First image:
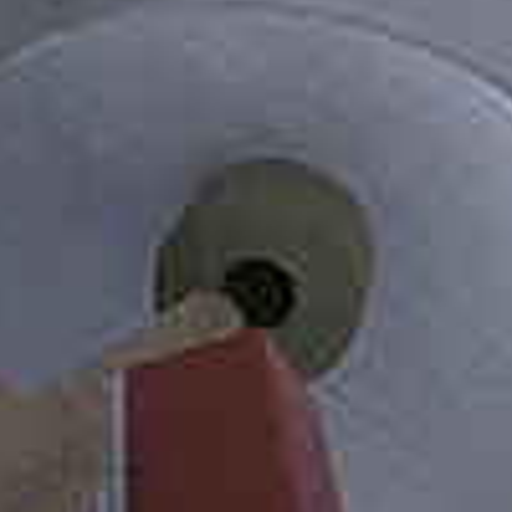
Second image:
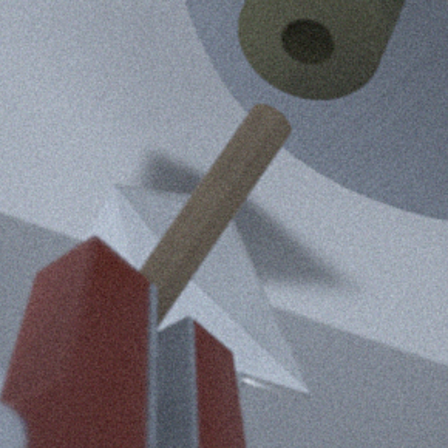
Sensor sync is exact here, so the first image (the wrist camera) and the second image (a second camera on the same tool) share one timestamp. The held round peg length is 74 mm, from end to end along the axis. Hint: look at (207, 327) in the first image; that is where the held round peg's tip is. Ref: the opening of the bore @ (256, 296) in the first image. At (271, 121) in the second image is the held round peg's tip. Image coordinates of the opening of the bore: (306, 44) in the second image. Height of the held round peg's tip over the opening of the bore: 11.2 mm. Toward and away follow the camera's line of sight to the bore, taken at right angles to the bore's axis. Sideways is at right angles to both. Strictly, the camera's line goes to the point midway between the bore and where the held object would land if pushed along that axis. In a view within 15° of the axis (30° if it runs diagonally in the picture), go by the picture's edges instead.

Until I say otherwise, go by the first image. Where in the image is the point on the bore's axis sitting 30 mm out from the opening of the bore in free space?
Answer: (194, 439)

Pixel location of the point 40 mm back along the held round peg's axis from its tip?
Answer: (58, 436)

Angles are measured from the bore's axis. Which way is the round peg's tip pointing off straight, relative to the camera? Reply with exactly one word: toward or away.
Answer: away

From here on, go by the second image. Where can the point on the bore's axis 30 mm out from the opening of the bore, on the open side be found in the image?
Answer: (224, 226)

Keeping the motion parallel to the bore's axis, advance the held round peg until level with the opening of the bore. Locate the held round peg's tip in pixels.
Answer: (299, 58)

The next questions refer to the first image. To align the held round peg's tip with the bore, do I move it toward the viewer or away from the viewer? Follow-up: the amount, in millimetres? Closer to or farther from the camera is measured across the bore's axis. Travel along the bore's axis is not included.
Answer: away, 0.3 mm

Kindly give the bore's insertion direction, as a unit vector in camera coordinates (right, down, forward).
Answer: [0.25, -0.44, 0.87]

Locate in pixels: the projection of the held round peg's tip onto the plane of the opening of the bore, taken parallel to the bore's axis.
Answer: (230, 281)

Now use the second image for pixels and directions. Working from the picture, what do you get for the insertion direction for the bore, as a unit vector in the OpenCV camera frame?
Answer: [0.40, -0.88, 0.24]

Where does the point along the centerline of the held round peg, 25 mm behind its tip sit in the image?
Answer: (169, 269)

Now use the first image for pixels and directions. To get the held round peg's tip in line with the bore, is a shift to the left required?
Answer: no

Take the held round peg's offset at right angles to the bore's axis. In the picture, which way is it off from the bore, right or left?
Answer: left

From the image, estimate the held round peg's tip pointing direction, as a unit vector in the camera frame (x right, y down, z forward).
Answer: [0.30, -0.23, 0.93]

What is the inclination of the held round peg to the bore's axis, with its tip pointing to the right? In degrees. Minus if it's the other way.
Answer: 8

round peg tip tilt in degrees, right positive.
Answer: 8
